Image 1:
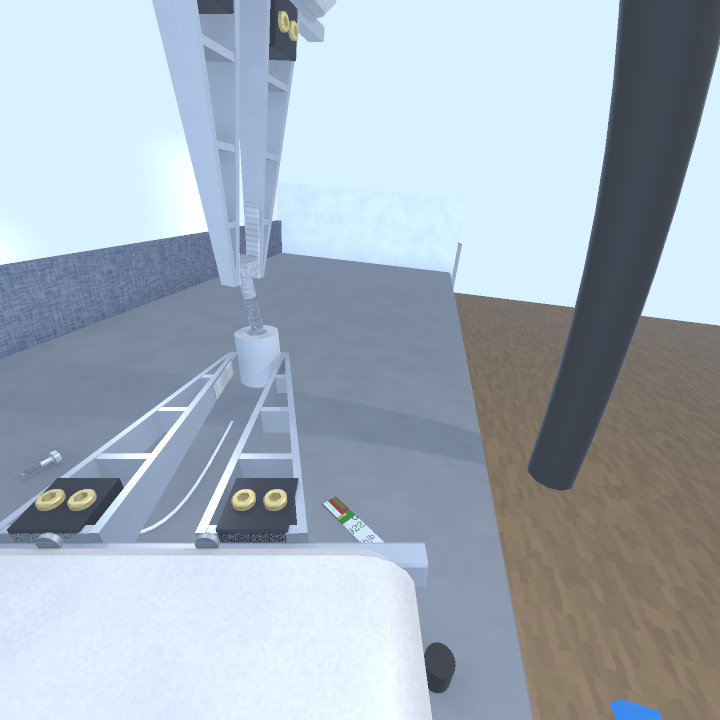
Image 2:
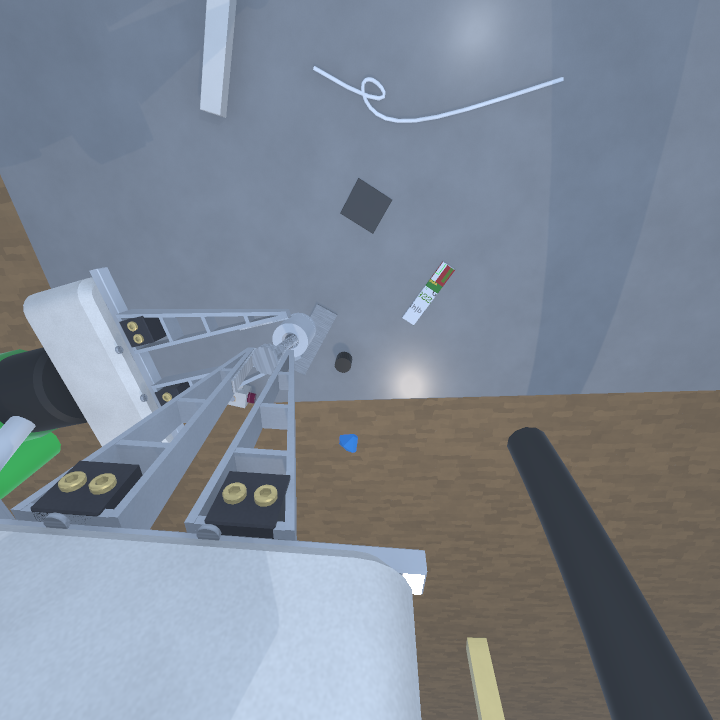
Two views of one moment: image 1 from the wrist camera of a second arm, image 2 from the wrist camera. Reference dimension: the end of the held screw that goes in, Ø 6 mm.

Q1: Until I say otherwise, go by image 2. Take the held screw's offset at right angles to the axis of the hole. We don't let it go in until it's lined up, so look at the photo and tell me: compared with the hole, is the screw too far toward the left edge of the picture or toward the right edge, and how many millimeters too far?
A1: Toward the right edge, 2.5 mm
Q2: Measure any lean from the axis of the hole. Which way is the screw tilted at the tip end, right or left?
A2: Right
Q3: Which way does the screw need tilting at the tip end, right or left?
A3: Left
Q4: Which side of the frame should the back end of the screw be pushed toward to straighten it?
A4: Right
